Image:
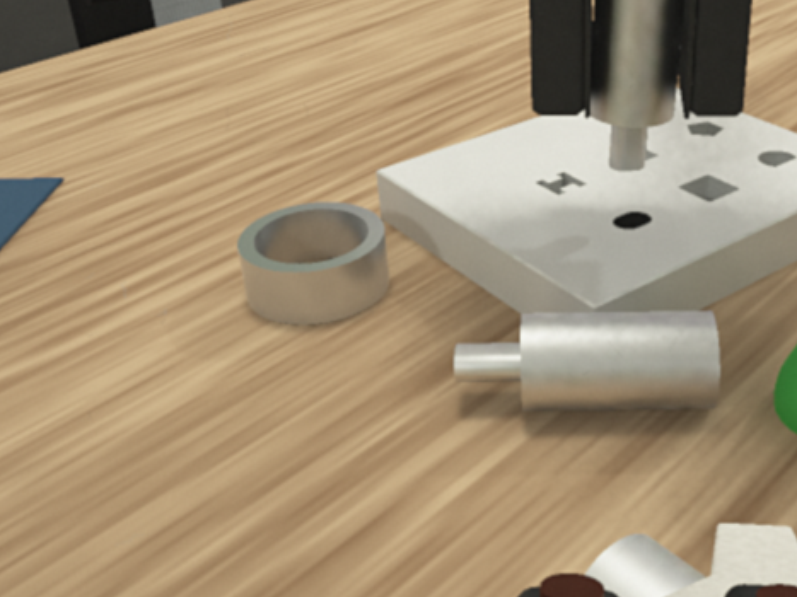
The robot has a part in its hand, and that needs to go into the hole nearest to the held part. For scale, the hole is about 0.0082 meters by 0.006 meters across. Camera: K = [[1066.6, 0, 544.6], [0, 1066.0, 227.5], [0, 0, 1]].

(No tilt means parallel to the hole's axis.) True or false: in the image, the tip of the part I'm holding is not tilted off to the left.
False
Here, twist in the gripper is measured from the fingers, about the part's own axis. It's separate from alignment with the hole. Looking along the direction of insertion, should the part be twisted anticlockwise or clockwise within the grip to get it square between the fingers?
clockwise
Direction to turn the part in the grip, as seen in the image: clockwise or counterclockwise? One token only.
clockwise
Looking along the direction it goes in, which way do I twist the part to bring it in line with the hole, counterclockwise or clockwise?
Twist it 24.8° counterclockwise.
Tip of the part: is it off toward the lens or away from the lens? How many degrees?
Toward the lens, 2.1°
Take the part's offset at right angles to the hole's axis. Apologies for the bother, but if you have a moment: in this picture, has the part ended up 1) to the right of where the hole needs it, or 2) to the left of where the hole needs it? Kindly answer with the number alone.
2
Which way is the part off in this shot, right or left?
It's off to the left.
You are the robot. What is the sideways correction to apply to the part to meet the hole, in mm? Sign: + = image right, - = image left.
+1.3 mm
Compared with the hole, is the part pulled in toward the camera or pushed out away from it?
Pushed out
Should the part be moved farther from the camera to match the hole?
No
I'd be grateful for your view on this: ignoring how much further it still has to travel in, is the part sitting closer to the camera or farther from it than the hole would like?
farther
